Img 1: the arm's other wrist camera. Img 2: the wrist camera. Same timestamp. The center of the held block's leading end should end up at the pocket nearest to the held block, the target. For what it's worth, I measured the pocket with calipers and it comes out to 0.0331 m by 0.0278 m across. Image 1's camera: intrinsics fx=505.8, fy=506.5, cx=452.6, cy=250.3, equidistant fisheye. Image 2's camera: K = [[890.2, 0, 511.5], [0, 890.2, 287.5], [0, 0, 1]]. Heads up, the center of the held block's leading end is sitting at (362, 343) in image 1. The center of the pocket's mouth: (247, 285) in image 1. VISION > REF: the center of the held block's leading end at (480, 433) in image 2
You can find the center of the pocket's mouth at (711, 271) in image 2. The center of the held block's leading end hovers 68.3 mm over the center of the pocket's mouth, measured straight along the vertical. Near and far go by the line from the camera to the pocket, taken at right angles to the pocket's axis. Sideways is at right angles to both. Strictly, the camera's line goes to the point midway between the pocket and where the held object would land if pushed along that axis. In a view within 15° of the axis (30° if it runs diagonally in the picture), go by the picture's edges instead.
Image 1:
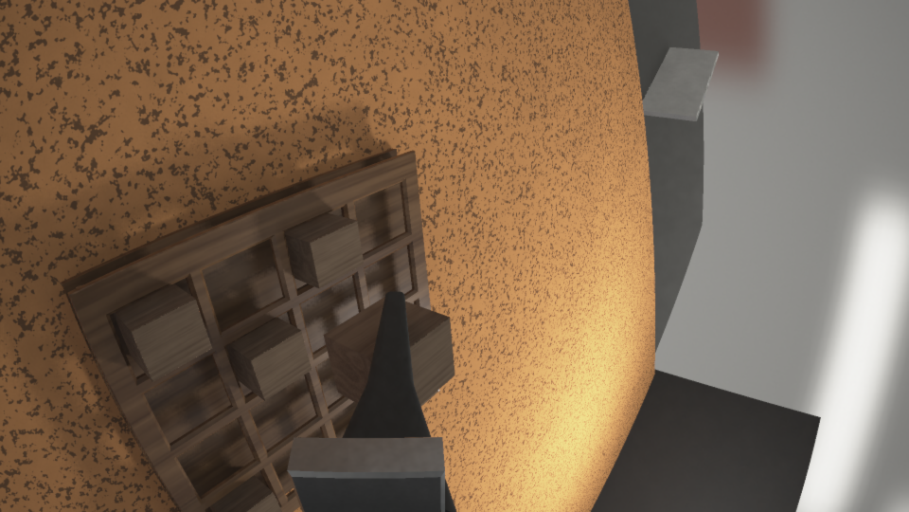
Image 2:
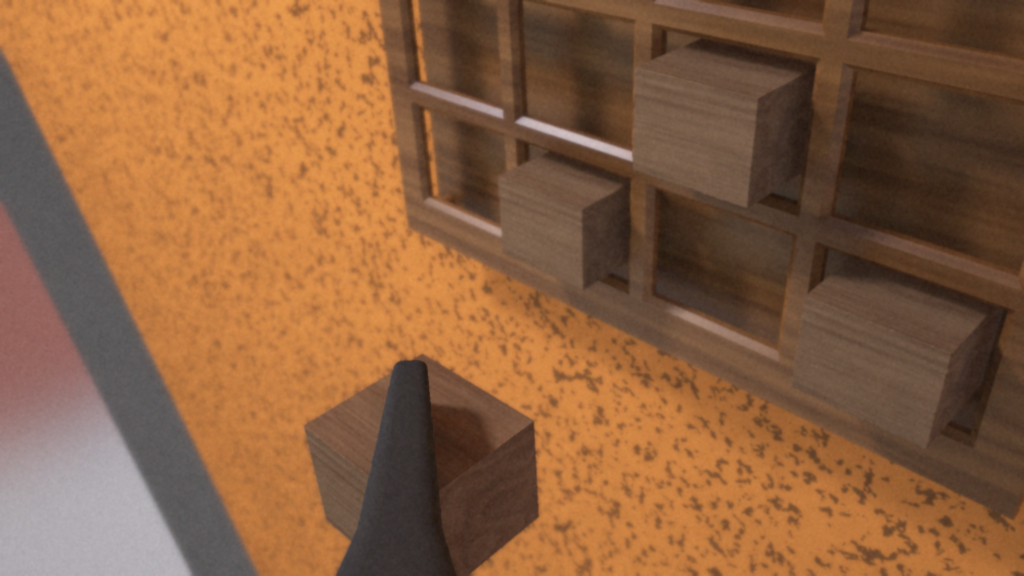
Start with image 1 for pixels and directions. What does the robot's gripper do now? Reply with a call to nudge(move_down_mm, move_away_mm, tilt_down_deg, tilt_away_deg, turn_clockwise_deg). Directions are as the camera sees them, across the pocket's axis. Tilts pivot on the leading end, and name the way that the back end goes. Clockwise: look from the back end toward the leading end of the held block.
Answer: nudge(0.0, -0.1, 0, 0, 0)
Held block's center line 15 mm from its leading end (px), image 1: (398, 359)
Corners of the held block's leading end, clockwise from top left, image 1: (323, 334), (387, 294), (396, 349), (337, 392)
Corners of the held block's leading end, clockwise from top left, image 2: (422, 352), (534, 420), (539, 516), (435, 444)
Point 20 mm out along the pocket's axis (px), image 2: (654, 311)
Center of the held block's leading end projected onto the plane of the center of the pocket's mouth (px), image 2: (711, 270)
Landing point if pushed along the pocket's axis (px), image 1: (247, 285)
